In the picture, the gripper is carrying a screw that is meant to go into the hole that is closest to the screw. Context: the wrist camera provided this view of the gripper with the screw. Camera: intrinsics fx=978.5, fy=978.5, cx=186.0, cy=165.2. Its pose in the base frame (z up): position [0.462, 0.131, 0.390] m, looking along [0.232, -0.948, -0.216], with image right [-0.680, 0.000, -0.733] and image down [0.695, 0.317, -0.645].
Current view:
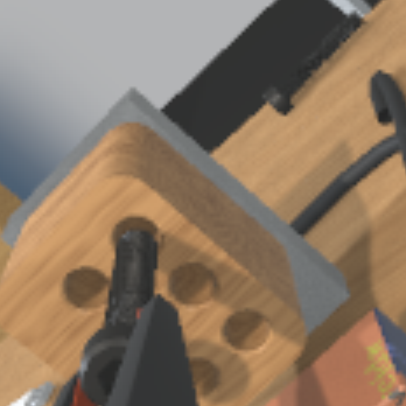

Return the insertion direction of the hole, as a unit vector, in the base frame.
[0.00, -1.00, 0.00]

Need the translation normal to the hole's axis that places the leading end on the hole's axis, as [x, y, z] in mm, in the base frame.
[0.5, 0.0, 0.0]

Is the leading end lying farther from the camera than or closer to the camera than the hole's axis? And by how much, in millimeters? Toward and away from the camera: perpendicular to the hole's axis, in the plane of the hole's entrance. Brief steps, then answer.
Leading end at (137,246), hole at (137,239)
Gap along the axis ≈ 5.1 mm
Pushed straight in, it lands at (138,238)
Its miss has a component of 1.5 px closer to the camera
Scale that way ≈ 3.8 px/mm
Offset = 1.5 / 3.8 = 0.4 mm
Final answer: 0.4 mm closer

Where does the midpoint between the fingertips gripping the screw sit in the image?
(119,345)

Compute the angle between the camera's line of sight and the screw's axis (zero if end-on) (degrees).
23

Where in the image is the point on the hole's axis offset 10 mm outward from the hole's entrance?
(135,256)

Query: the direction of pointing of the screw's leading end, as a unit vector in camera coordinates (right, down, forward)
[0.00, -0.32, 0.95]

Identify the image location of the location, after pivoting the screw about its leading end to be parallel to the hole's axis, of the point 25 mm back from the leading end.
(131,293)

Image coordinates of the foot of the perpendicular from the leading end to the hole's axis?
(136,248)
